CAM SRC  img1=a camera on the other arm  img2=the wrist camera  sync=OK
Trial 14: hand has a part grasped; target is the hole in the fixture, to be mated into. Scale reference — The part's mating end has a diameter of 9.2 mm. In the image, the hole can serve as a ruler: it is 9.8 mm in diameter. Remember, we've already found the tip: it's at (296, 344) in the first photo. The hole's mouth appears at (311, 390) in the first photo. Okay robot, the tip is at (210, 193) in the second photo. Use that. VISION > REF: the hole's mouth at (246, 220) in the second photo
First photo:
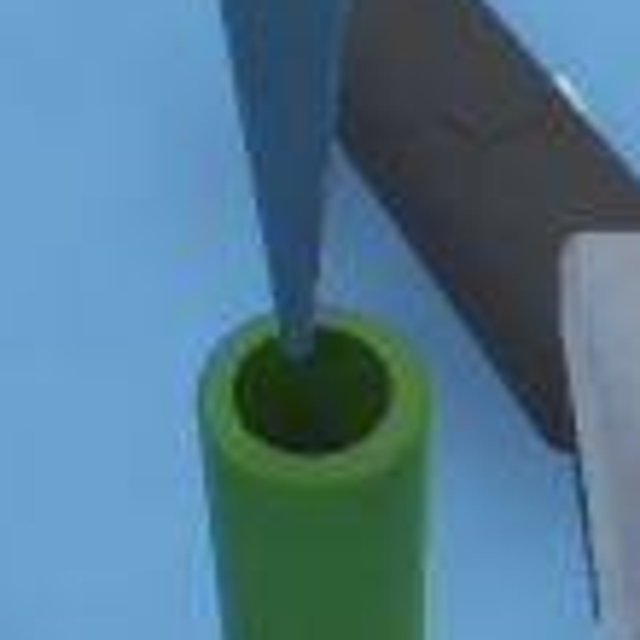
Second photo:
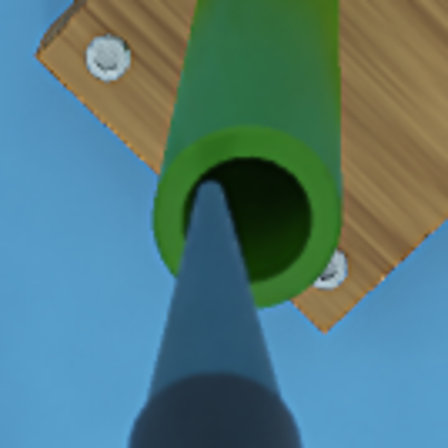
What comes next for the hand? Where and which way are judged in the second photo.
Swing the part's tail end 3° to the left and 2° toward the viewer, pivoting on its tip. Move the part 3.0 mm to the right and 1.8 mm away from the viewer. Then guide it straight in.
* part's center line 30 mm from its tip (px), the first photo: (284, 15)
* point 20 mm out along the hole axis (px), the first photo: (302, 169)
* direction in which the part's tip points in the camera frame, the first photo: [-0.03, 0.49, 0.87]
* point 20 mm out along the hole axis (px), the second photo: (238, 300)
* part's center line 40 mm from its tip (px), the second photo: (213, 392)
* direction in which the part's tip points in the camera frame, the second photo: [0.08, -0.47, 0.88]
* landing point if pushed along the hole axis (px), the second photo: (210, 192)
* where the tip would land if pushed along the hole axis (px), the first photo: (296, 346)
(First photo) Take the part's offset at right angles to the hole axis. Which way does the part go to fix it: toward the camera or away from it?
Toward the camera, 3.4 mm.
